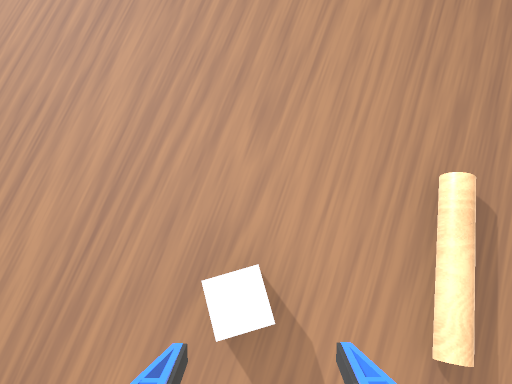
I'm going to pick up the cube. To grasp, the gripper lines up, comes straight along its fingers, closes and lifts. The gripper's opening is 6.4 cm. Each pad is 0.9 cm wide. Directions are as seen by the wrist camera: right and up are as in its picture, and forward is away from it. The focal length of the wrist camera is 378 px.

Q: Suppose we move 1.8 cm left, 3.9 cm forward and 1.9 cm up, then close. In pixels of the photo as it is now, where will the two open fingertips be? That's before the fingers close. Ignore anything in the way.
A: (167, 285) and (286, 285)

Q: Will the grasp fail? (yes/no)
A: no
